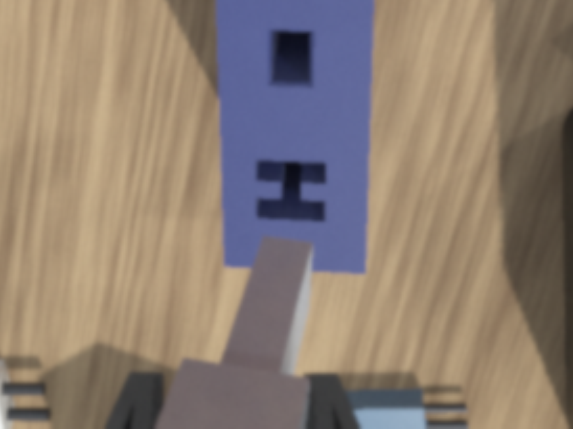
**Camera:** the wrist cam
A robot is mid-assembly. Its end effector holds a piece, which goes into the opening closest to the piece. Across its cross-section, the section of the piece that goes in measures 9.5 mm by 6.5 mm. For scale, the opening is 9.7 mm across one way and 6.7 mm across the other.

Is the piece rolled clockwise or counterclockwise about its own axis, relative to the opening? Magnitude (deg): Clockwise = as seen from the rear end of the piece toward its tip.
2 degrees clockwise
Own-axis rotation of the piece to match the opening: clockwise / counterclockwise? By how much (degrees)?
2 degrees counterclockwise
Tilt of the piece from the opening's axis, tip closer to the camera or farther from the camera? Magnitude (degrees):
5 degrees farther
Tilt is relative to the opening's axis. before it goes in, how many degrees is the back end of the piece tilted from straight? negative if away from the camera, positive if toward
+5°
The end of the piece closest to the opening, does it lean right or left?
It leans right.
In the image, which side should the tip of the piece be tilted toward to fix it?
Left
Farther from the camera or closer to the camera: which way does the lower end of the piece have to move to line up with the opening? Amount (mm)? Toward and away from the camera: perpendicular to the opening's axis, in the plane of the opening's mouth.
7.2 mm closer
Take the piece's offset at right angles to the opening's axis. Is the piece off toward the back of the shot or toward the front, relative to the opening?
Toward the back
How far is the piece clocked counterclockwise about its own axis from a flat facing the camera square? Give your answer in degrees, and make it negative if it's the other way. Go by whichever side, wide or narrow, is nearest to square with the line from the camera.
11
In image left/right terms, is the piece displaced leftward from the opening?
No
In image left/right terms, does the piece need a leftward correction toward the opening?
Yes
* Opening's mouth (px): (290, 58)
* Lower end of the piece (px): (286, 270)
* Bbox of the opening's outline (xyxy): [270, 31, 310, 84]
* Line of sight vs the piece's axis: 34 degrees
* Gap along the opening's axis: 44.6 mm
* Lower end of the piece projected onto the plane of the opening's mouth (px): (302, 97)
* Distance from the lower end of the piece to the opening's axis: 7.7 mm
